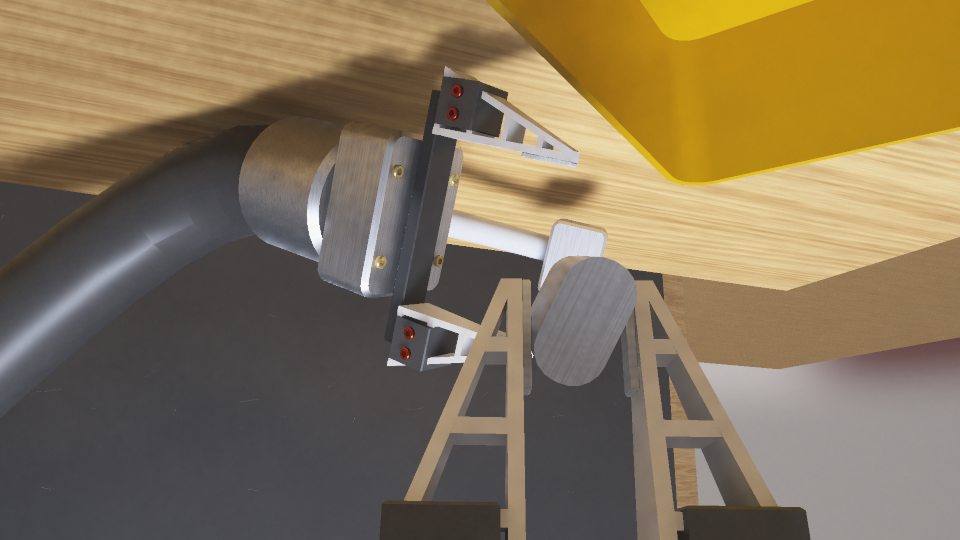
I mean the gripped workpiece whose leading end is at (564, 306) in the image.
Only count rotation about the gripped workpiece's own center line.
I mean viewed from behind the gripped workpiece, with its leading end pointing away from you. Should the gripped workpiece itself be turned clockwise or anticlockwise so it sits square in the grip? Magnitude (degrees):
anticlockwise, 26°
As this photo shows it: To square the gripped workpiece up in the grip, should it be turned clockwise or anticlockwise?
anticlockwise
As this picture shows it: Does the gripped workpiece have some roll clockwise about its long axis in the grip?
yes
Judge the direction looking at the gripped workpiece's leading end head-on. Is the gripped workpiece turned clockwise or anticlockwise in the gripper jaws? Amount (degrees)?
anticlockwise, 26°
